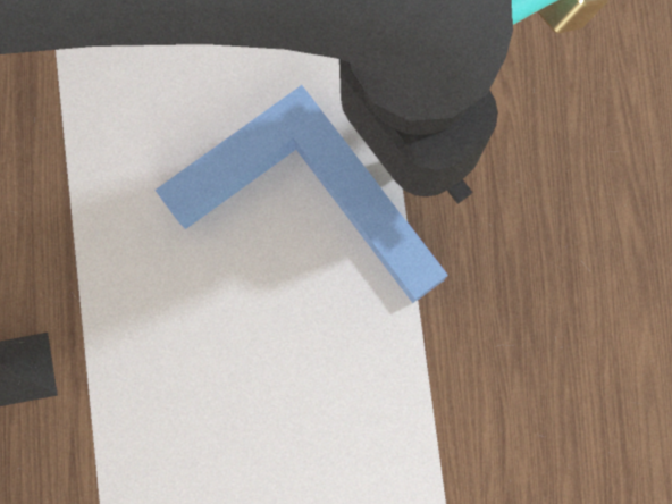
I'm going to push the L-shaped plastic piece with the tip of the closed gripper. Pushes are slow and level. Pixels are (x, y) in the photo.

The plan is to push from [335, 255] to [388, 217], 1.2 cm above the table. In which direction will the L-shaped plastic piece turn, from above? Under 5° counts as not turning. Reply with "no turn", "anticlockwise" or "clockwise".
anticlockwise

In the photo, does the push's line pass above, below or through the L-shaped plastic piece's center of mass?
Below it

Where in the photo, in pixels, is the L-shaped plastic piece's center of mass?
[309, 185]

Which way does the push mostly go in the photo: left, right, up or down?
right
